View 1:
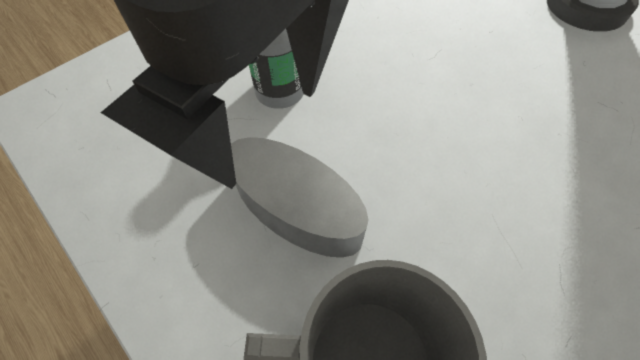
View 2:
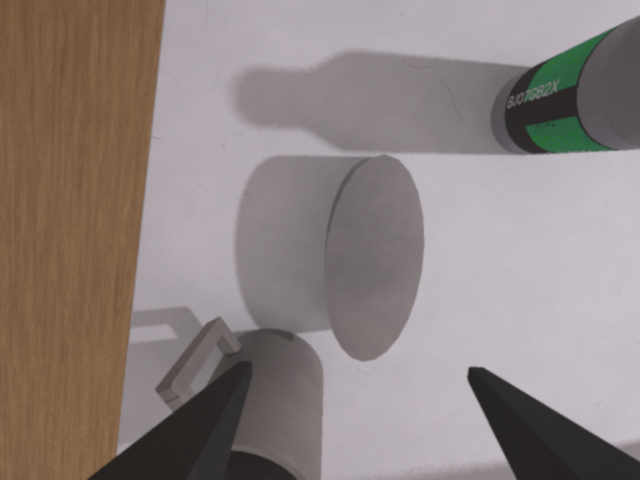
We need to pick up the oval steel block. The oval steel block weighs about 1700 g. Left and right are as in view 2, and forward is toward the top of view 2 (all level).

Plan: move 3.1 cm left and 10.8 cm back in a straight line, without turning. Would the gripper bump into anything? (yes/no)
no
